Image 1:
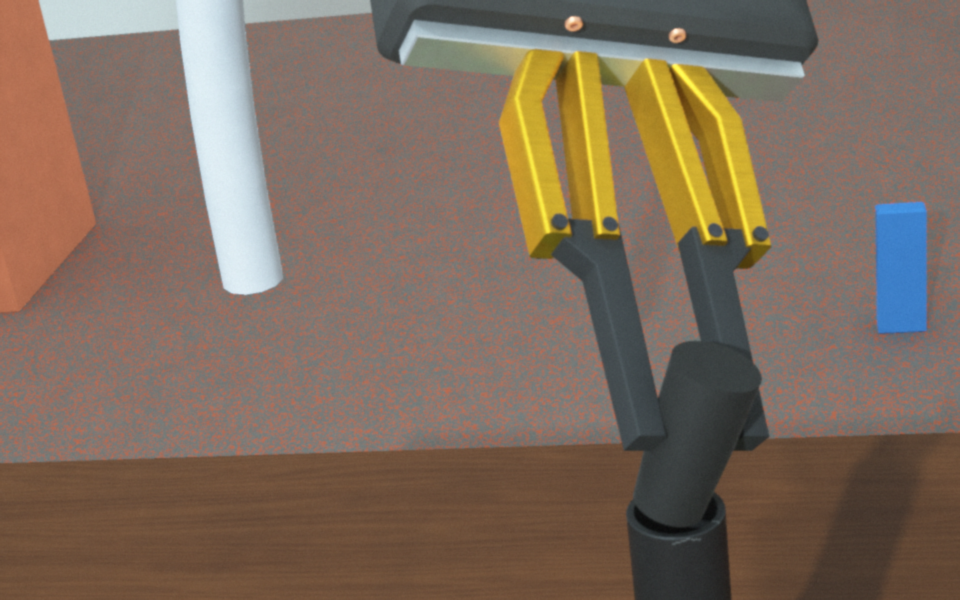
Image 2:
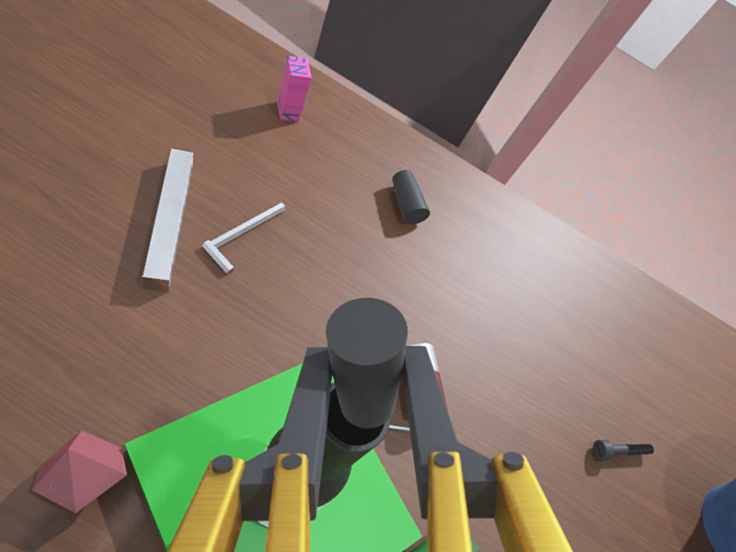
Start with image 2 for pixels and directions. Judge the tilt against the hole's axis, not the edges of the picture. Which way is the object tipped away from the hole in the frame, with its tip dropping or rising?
dropping
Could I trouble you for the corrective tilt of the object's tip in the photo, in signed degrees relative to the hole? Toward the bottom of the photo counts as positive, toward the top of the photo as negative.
-9°
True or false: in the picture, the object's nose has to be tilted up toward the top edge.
True
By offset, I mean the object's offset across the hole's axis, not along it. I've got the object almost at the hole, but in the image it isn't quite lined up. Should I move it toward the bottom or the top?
bottom
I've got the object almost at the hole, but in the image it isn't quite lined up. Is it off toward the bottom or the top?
top
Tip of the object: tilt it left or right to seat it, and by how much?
Left by 18°
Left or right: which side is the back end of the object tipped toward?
Left
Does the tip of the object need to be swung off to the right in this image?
No.
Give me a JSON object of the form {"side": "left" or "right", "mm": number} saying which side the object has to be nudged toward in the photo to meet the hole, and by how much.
{"side": "left", "mm": 3}
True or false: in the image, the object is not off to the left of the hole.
True
